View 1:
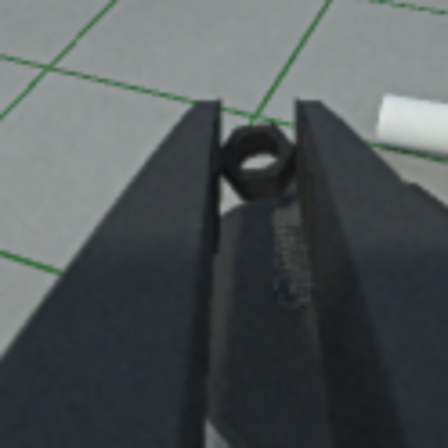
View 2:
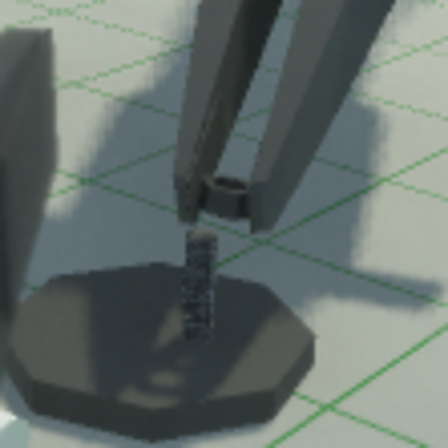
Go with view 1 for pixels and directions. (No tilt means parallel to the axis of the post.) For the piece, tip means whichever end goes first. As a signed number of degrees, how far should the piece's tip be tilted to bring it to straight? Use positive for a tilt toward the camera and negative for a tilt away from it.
+7°

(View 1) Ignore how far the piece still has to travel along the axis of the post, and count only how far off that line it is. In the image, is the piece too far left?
Yes

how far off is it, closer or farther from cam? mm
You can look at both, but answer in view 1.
farther, 1.5 mm

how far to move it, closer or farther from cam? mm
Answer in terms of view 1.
closer, 1.5 mm

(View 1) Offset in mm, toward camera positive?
-1.5 mm

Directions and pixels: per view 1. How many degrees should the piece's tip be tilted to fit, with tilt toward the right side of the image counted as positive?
-7°
